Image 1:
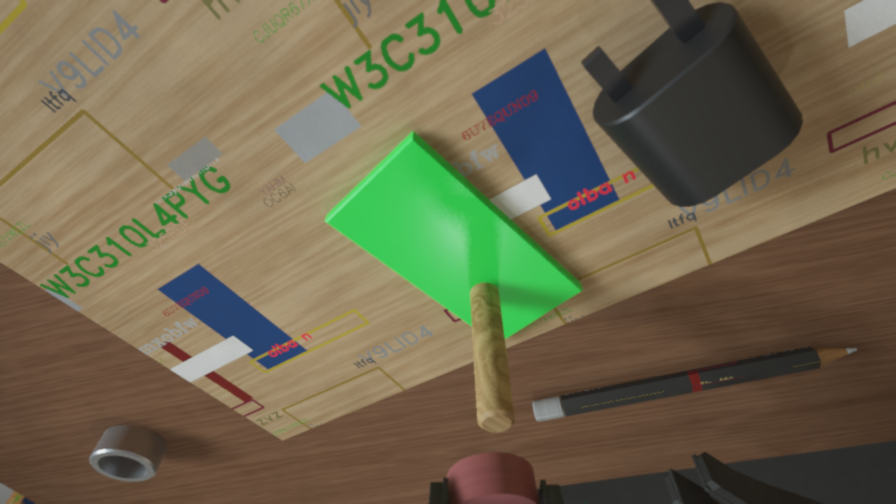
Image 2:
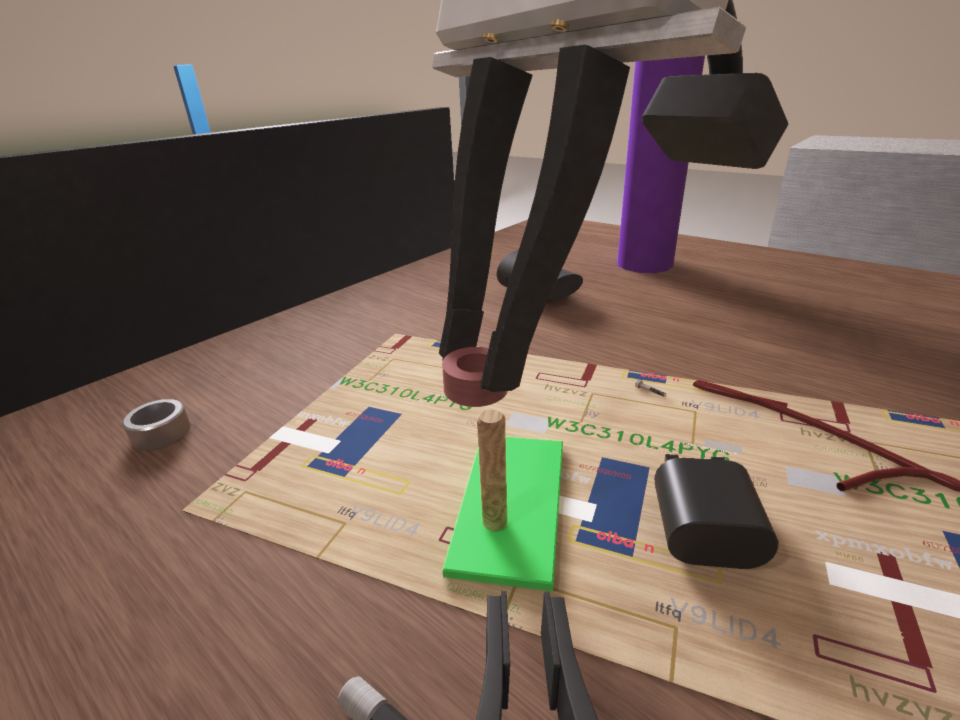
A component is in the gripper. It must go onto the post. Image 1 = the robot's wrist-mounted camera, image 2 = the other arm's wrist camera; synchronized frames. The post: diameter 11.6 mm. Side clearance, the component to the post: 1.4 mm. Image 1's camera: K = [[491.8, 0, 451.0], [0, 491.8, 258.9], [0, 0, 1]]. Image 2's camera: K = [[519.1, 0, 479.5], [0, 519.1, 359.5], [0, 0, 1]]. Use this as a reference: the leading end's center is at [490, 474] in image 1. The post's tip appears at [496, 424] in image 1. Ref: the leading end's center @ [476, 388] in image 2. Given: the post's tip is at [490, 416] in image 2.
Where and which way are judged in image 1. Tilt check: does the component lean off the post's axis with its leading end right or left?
left
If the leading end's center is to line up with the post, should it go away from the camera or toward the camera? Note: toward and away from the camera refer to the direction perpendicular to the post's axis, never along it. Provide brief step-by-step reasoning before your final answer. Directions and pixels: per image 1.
Image 1: leading end at [490, 474], post at [496, 424]
Image 2: leading end at [476, 388], post at [490, 416]
Let g be the gap along the axis, d the offset away from image 1's camera, and s the offset to the right in image 1
s ≈ -3.2 mm
In image 1 it looks 13.9 mm out along the axis: 0.85 g + 0.53 d + 0.01 s = 13.9
In image 2 it looks 10.9 mm out along the axis: 0.82 g - 0.38 d - 0.44 s = 10.9
Solving: g = 13.6 mm, d = 4.4 mm
=> toward
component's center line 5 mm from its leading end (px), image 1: [491, 491]
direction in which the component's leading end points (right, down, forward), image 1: [-0.04, -0.62, 0.78]
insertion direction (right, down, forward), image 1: [-0.01, -0.63, 0.78]
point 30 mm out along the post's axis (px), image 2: [488, 351]
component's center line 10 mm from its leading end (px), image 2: [475, 366]
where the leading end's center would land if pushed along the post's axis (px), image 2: [477, 417]
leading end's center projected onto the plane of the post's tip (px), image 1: [487, 432]
